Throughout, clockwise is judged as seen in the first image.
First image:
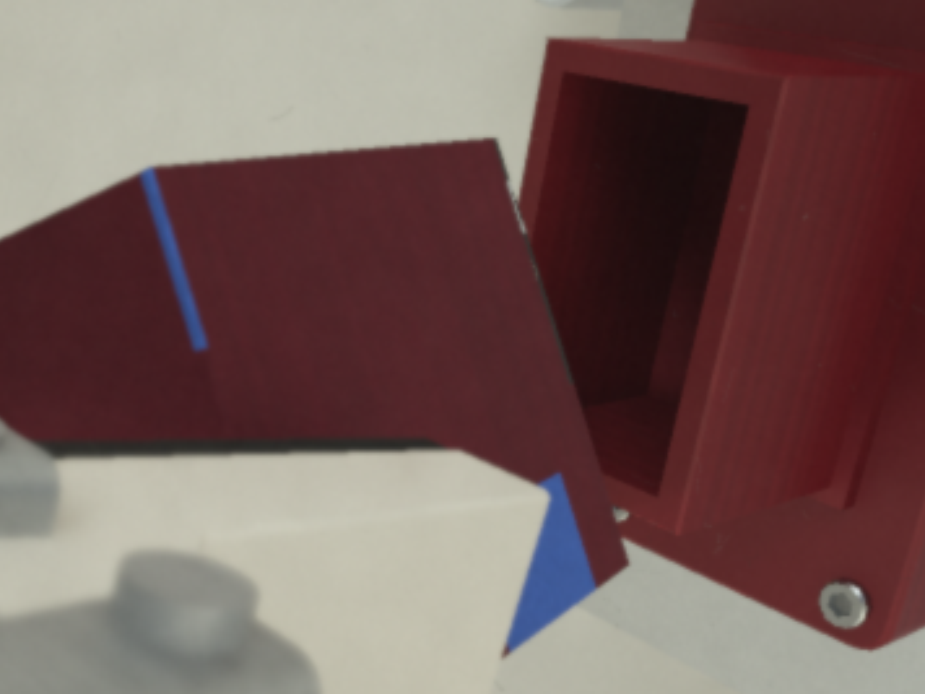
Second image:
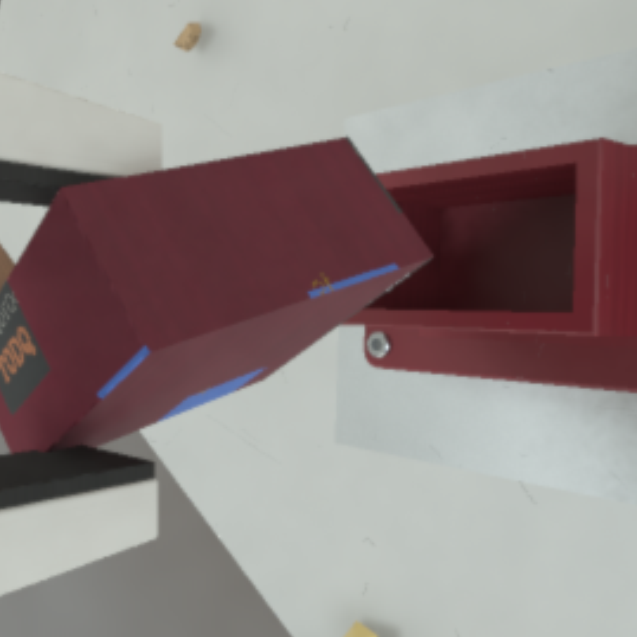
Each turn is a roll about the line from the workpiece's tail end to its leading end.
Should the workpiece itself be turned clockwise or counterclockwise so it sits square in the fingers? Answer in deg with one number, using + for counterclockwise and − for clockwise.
-31
